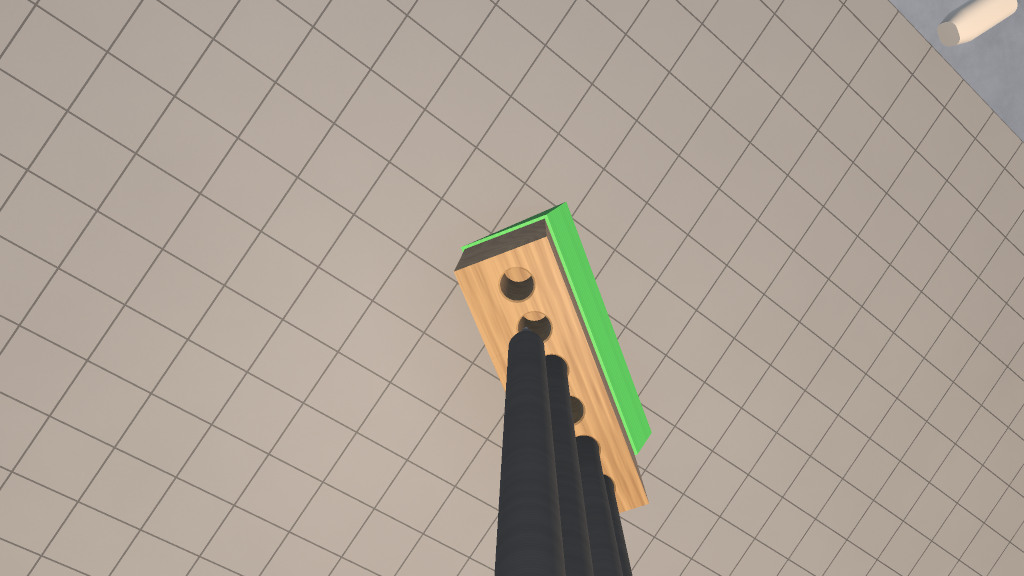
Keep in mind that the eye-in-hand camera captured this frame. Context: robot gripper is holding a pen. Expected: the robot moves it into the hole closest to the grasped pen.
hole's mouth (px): (534, 328)
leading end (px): (526, 328)
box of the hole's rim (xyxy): [517, 312, 551, 344]
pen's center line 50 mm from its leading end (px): (527, 401)
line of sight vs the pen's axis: 19°
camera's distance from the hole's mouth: 20.4 cm
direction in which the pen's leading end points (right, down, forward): [0.02, -0.26, 0.97]
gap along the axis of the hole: 11.9 mm
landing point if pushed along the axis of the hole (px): (526, 316)
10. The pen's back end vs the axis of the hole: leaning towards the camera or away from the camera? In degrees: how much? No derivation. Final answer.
0°
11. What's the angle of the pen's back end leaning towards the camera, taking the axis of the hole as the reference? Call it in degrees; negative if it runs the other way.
0
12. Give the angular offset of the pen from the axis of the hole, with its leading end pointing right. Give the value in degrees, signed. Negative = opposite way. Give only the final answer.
-1
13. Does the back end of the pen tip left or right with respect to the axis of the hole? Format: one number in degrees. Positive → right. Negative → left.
1
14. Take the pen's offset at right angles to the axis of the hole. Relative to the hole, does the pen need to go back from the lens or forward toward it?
Back from the lens, 4.0 mm.
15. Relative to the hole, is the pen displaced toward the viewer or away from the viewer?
Toward the viewer
